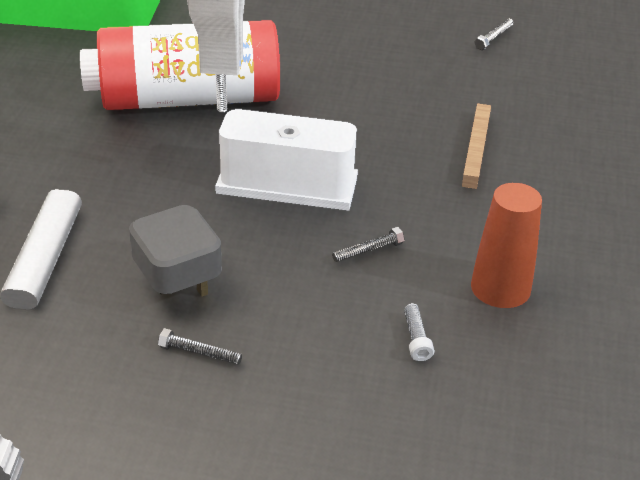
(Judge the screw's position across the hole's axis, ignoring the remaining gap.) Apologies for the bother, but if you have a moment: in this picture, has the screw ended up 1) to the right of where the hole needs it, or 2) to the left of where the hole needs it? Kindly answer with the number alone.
2
